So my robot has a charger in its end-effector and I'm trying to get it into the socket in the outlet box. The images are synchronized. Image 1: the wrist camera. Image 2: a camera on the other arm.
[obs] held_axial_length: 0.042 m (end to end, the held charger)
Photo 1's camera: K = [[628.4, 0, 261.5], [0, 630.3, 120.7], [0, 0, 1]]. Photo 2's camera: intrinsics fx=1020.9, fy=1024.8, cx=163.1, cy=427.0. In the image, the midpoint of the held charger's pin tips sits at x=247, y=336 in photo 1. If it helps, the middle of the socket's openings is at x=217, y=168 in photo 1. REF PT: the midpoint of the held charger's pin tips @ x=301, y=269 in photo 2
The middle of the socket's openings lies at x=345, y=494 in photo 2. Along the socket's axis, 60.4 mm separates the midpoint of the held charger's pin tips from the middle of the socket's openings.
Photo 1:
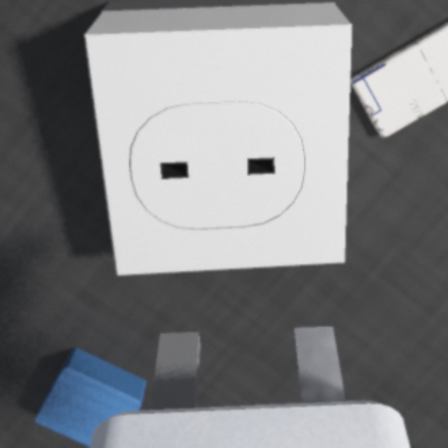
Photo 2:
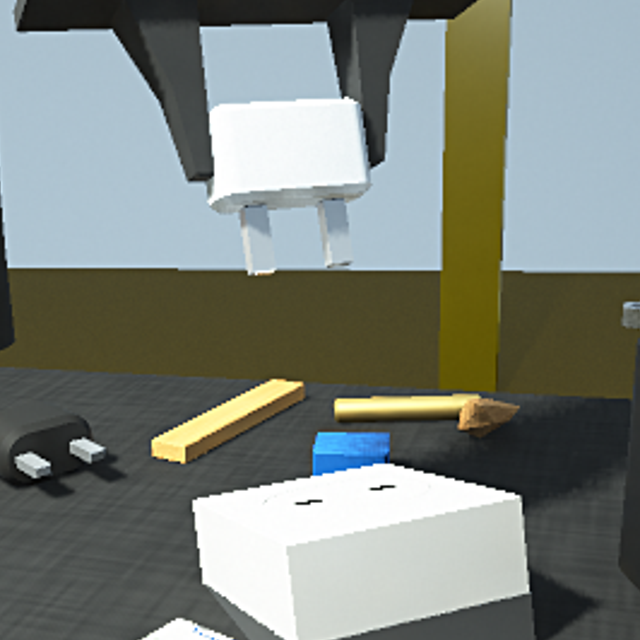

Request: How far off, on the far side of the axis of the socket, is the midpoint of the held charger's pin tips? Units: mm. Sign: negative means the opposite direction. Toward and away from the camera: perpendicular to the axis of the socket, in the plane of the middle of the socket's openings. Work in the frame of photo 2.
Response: -1
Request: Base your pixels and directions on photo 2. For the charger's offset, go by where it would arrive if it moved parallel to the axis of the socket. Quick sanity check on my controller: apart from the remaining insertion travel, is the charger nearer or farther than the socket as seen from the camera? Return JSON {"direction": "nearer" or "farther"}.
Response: {"direction": "nearer"}
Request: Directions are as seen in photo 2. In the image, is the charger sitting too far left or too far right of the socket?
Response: Left
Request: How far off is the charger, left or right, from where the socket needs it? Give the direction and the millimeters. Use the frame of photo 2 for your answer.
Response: 5 mm left
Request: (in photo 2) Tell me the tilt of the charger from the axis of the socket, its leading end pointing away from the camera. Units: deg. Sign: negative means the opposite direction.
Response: -7
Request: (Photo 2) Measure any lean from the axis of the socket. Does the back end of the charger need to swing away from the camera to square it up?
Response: No
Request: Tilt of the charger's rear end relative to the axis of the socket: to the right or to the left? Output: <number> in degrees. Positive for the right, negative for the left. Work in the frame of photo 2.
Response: -2
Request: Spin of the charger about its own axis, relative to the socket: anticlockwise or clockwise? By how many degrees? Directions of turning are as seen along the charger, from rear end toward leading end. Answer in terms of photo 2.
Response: 0°
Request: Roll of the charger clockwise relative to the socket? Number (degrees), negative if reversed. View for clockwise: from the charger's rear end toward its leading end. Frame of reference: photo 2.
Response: 0
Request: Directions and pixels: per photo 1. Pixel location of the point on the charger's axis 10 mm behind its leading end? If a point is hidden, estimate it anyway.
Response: x=248, y=388
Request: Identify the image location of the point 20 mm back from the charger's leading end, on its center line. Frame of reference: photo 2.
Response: x=290, y=193
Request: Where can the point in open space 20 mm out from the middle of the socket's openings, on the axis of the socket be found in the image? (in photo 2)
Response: x=337, y=421
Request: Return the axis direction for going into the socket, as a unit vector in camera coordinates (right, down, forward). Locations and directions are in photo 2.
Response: [0.13, 0.98, 0.13]
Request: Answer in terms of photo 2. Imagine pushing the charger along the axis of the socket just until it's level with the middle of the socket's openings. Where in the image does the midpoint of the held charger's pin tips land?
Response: x=327, y=497
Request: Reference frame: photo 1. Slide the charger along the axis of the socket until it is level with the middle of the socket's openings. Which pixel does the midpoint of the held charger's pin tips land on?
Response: x=237, y=171
